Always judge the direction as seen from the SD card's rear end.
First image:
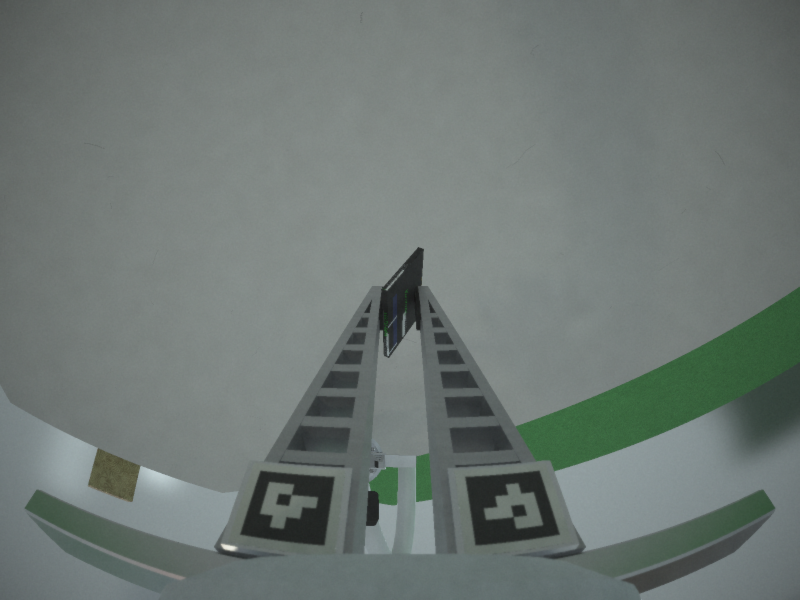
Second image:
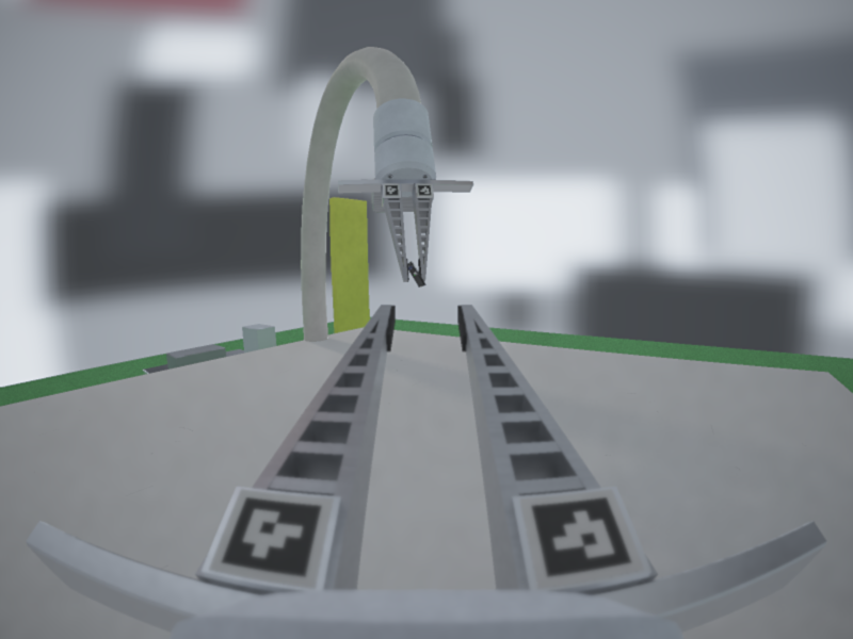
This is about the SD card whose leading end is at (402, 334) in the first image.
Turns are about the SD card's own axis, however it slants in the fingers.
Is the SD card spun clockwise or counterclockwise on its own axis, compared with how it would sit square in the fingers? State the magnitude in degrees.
Clockwise, 29°

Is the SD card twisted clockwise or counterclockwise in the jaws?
Clockwise
